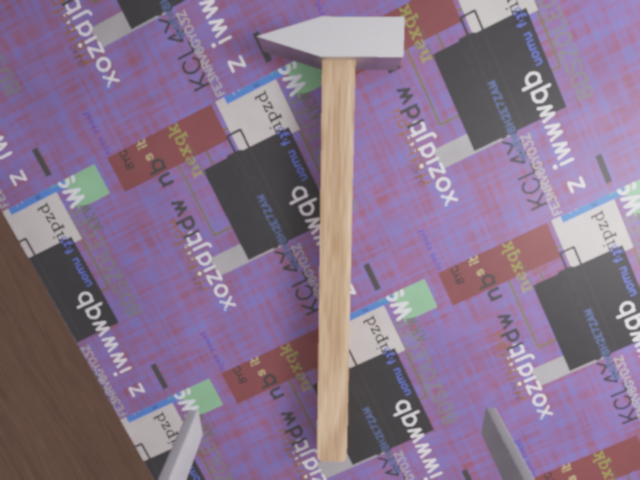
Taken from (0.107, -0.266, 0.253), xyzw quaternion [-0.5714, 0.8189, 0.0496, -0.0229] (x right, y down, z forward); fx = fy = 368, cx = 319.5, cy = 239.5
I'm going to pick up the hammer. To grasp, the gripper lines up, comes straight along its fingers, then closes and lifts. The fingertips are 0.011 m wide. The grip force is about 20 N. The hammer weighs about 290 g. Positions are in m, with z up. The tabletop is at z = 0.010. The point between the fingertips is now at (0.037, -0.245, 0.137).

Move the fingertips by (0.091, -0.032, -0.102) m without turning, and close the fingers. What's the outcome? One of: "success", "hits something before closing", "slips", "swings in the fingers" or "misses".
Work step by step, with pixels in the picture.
Open fingertips: (251, 161) and (413, 158)
Their height above the table: 0.025 m
Way in: clear.
Between the pads: nothing. They close 0.008 m short of it.
Answer: misses
